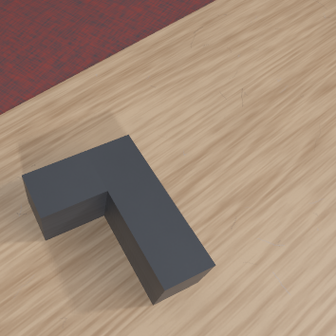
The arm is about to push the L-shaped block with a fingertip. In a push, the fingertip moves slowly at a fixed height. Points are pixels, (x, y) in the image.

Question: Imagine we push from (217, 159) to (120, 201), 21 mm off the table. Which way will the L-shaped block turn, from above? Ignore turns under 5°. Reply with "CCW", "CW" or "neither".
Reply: neither
